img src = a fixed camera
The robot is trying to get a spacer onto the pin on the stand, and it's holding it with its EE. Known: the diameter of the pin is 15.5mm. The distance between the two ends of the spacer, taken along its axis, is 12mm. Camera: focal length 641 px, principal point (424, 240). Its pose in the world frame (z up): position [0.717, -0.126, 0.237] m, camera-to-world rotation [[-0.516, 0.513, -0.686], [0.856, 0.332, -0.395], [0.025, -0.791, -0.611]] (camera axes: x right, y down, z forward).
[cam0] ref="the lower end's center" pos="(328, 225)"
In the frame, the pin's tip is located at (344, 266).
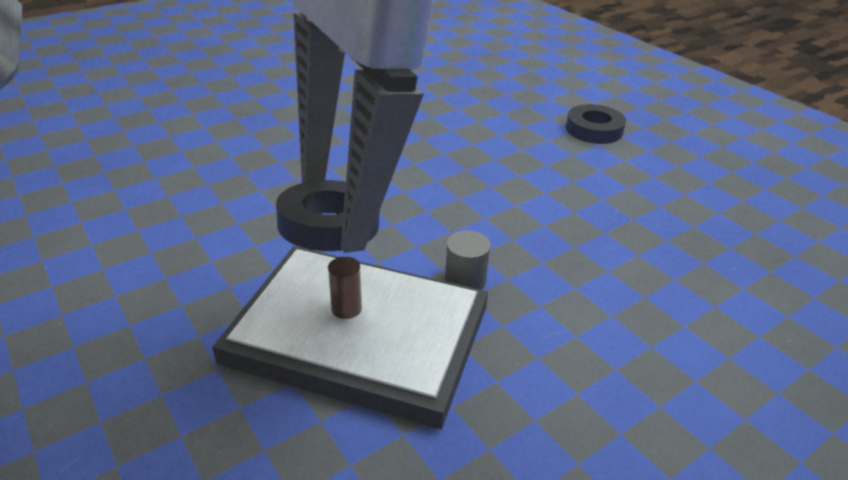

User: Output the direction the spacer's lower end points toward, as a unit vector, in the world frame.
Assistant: [0.13, 0.02, -0.99]
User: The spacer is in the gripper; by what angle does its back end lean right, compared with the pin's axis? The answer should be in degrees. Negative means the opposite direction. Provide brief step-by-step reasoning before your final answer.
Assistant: Lower end at (328, 225)
10 mm back along its center line: (328, 205)
If it were straight, that would be at (327, 206)
The difference has a component of 1.6 px right
At about 2.32 px/mm, that's 1.6 / 2.32 = 0.7 mm
Its back end leans asin(0.7 / 10) = 4° that way, so its lower end points left
Final answer: 4
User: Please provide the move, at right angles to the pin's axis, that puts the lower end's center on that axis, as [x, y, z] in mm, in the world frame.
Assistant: [-4.7, 3.3, 0.0]
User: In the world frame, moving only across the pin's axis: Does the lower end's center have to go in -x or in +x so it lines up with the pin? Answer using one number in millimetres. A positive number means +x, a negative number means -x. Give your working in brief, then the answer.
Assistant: Move right ≈ 5.5 mm, along [-0.64, 0.77, 0.00]
Move away from the camera ≈ 1.5 mm, along [-0.77, -0.64, 0.00]
x: 5.5 × -0.64 + 1.5 × -0.77 = -4.7 mm
Final answer: -4.7
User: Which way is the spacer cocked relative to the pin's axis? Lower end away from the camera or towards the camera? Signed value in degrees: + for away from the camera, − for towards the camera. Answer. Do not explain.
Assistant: -7
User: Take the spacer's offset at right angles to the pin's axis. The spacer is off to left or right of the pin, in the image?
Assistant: Left
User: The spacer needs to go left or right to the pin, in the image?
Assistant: Right
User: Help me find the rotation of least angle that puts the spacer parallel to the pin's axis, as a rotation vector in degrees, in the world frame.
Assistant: [-1, 8, 0]
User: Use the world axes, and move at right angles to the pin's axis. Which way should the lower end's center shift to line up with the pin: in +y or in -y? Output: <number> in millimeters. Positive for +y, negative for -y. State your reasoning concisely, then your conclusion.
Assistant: Move right ≈ 5.5 mm, along [-0.64, 0.77, 0.00]
Move away from the camera ≈ 1.5 mm, along [-0.77, -0.64, 0.00]
y: 5.5 × 0.77 + 1.5 × -0.64 = 3.3 mm
Final answer: 3.3
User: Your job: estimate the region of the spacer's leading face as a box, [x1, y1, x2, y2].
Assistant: [277, 202, 378, 251]
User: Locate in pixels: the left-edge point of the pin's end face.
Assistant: (327, 267)
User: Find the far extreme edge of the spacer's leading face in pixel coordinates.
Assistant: (326, 202)
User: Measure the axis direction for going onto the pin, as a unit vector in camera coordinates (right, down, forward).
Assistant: [-0.02, 0.79, 0.61]
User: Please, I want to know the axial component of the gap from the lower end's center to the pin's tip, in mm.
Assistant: 25.7
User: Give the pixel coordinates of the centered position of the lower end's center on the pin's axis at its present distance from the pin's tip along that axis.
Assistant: (341, 222)
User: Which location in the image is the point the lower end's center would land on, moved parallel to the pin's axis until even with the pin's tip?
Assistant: (332, 269)
